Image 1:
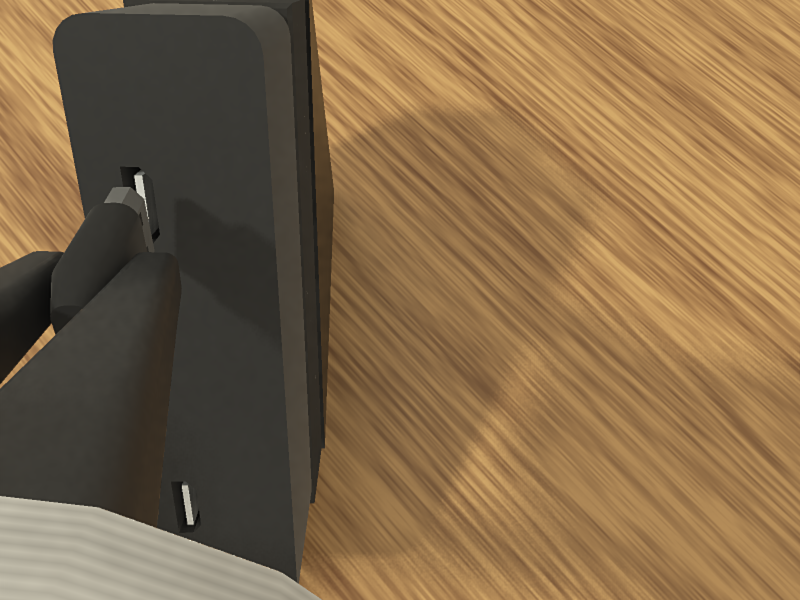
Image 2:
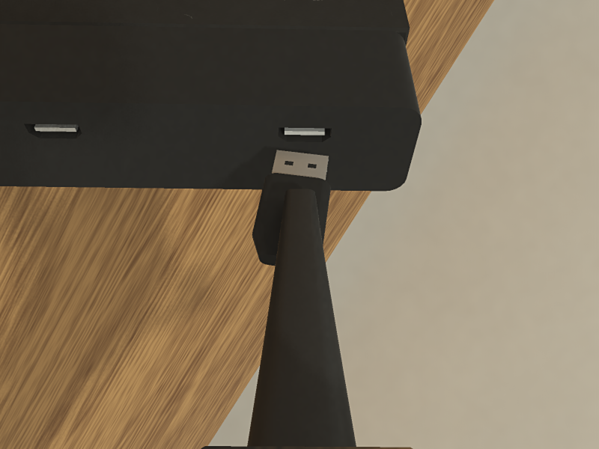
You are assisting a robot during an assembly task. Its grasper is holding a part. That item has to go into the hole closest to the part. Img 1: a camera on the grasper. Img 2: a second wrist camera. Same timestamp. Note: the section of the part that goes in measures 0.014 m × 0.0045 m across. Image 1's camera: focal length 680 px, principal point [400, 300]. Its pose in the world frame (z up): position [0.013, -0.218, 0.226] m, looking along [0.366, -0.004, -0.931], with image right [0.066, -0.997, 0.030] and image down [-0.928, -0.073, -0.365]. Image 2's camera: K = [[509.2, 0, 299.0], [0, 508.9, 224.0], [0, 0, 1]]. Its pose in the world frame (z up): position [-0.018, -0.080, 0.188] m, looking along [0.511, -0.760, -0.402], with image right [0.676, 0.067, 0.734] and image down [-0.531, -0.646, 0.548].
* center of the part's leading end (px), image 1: [136, 225]
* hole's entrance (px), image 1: [141, 207]
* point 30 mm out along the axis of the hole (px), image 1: [71, 276]
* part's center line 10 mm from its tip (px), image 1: [121, 255]
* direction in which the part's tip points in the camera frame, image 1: [-0.10, -0.56, 0.82]
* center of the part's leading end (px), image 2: [302, 157]
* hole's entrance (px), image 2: [304, 135]
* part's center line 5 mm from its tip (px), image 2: [300, 172]
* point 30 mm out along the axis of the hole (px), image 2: [305, 220]
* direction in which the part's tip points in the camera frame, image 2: [0.14, -0.83, 0.54]
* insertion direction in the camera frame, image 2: [0.00, -0.79, 0.61]
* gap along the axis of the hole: 0.0075 m
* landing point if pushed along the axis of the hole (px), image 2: [302, 138]
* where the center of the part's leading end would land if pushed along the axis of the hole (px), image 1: [149, 210]
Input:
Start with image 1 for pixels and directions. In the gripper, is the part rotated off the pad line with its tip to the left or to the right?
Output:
left
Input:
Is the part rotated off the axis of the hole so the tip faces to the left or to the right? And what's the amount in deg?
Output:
4 degrees left
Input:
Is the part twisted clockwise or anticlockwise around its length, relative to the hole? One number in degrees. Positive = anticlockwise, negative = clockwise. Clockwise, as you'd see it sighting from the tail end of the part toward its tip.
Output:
0
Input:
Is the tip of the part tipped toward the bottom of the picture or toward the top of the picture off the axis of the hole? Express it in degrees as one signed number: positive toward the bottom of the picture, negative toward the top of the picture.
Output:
-8
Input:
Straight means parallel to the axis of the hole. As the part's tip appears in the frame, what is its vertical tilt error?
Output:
Tip tilted up
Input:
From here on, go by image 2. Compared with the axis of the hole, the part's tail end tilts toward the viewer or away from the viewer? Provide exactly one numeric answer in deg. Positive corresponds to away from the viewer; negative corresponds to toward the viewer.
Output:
+4
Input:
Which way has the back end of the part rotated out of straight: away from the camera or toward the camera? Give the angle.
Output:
Away from the camera, 4°
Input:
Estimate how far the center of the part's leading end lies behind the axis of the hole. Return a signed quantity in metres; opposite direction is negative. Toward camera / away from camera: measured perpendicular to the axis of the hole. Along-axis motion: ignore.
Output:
+0.0014
